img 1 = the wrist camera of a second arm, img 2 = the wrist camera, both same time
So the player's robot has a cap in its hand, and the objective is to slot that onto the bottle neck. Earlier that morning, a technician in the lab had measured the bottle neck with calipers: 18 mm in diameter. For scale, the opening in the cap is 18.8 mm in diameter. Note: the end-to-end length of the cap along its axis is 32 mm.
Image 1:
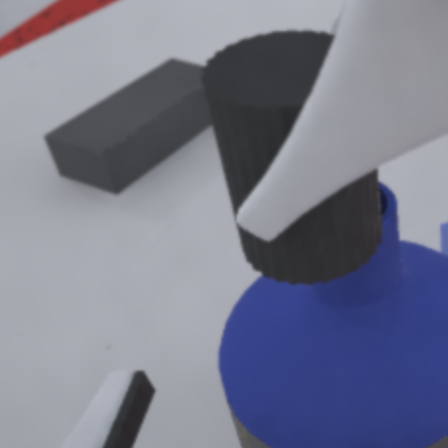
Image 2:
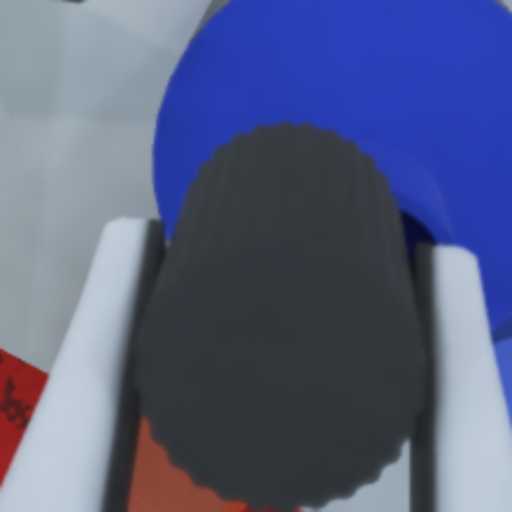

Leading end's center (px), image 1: (313, 236)
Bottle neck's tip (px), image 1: (345, 204)
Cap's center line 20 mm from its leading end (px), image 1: (297, 135)
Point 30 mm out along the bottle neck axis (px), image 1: (327, 47)
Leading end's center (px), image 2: (290, 227)
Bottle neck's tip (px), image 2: (373, 271)
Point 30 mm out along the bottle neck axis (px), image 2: (389, 424)
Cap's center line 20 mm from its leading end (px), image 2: (284, 311)
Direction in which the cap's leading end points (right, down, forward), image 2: [0.06, -0.13, 0.99]
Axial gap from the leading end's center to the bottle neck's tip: 0 mm
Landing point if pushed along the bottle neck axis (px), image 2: (290, 227)
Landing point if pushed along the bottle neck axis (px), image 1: (313, 237)
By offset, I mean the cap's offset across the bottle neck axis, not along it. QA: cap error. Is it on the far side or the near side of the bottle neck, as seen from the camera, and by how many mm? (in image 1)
Near side, 8 mm
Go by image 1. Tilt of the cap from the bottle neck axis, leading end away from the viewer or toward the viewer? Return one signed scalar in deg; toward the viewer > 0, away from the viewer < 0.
0
